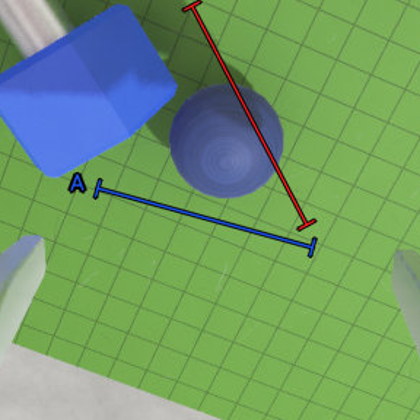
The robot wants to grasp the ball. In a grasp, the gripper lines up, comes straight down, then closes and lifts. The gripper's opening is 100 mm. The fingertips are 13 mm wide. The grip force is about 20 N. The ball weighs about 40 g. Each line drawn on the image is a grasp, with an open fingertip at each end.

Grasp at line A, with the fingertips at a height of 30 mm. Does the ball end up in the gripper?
No
